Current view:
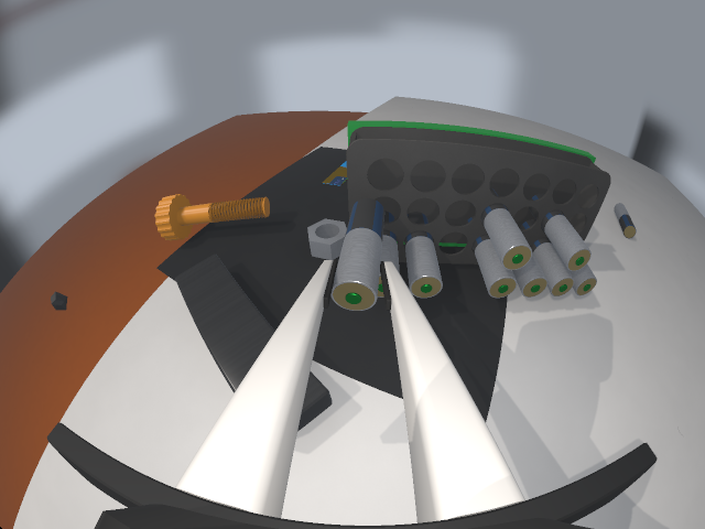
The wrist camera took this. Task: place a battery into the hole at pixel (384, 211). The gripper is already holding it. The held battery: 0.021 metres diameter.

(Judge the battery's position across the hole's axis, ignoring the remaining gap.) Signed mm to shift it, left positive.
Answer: -10.3 mm

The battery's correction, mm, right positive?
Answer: 10.3 mm

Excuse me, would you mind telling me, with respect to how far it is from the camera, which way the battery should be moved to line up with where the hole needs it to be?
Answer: Farther from the camera

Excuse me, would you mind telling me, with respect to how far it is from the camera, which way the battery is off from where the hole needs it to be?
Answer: Too near the camera

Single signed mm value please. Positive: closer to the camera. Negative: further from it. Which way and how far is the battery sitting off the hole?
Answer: 4.3

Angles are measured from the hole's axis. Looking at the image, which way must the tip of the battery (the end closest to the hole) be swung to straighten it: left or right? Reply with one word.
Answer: left

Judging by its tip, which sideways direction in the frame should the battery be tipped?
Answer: Left

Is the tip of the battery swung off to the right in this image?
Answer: Yes.
